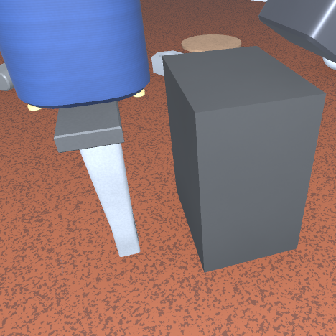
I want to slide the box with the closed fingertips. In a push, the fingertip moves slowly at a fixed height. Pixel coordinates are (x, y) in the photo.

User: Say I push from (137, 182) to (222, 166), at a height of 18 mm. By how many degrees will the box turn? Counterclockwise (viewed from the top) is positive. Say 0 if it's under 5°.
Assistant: -35
